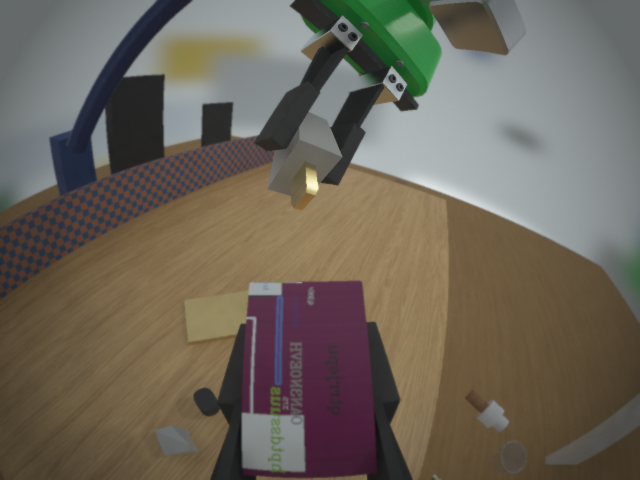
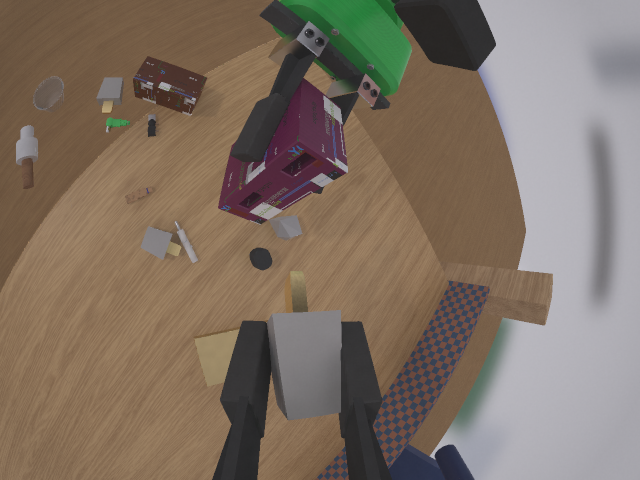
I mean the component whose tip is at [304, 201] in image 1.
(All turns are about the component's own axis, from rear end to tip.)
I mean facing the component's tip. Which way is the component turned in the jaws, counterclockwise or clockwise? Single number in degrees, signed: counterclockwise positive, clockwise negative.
13
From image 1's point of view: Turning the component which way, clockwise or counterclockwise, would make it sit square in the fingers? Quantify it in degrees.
13° clockwise
